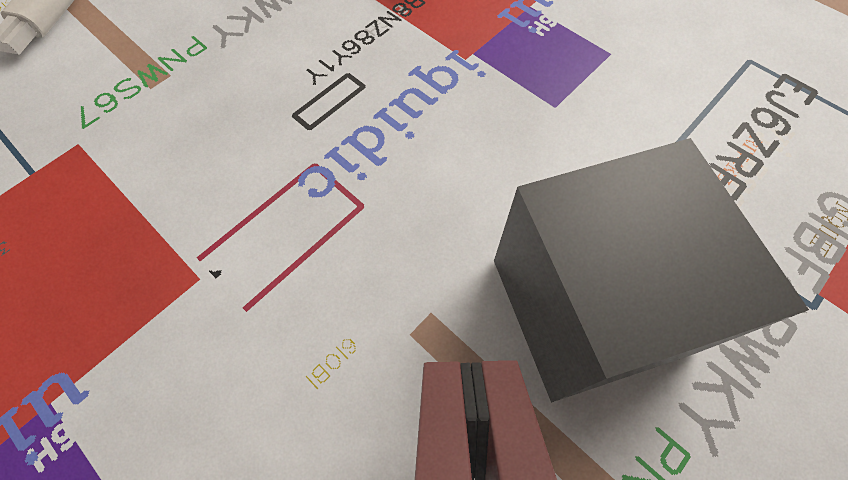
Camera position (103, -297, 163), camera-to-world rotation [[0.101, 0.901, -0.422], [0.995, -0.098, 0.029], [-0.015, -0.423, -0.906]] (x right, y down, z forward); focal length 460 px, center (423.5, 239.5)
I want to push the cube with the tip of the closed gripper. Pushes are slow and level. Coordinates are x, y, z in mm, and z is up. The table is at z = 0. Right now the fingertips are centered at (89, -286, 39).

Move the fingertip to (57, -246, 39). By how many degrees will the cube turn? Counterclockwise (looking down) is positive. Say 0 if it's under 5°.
-10

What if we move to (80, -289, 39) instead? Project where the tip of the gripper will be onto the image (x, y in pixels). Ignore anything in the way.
(451, 357)

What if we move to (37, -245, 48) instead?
(586, 186)

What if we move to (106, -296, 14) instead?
(435, 466)

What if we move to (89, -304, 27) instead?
(402, 405)

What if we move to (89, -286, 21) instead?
(464, 401)
